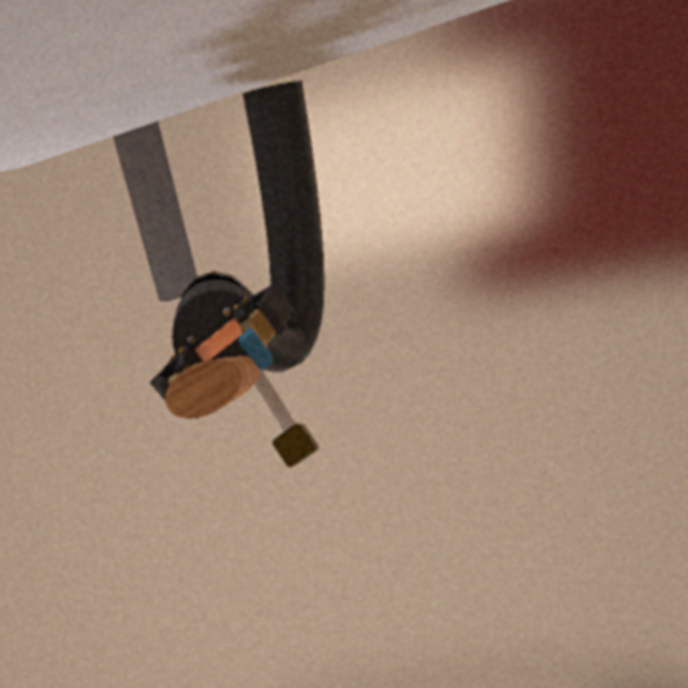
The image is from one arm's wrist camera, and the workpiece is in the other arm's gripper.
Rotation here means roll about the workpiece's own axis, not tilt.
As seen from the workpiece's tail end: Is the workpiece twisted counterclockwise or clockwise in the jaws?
Counterclockwise
